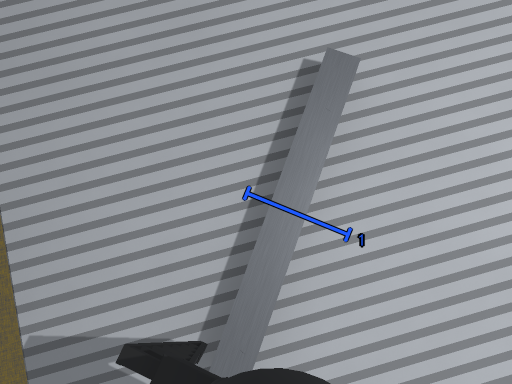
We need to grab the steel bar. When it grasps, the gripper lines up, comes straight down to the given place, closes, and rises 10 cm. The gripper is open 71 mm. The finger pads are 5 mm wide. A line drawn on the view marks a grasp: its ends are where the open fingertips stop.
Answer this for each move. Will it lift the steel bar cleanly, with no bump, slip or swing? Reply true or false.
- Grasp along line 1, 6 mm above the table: true
